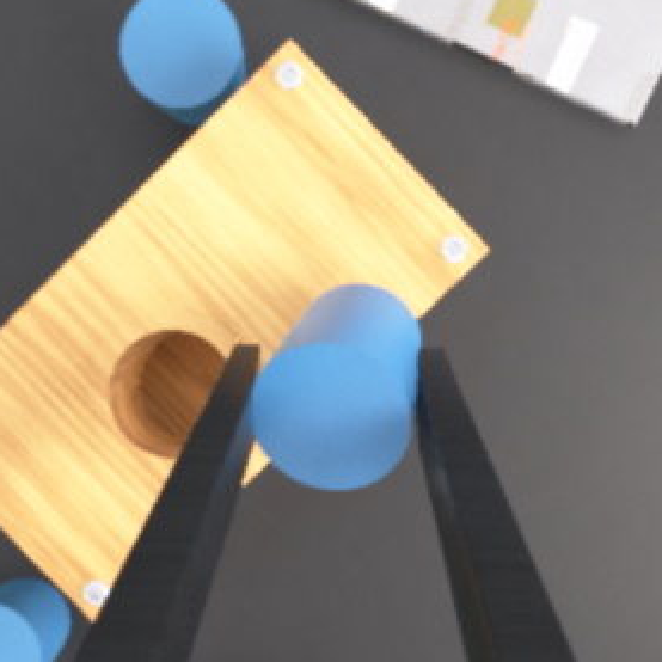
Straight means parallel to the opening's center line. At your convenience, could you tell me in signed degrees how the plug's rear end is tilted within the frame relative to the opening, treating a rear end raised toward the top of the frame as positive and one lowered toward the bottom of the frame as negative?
-22.6°
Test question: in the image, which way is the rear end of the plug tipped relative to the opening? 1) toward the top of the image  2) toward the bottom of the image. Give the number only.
2
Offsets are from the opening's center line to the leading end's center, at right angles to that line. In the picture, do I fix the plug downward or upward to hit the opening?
Fix it downward in the picture.
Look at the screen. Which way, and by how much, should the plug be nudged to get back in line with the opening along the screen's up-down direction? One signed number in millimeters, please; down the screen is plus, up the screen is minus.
+12.0 mm
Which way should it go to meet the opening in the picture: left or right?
Left
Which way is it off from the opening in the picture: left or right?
Right
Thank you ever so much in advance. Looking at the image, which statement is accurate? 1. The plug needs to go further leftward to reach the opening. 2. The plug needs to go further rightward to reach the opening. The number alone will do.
1
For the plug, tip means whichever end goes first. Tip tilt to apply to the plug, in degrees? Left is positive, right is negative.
+9.4°
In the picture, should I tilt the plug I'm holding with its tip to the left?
Yes
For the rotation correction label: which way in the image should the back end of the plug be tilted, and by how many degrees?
Right, 9.4°
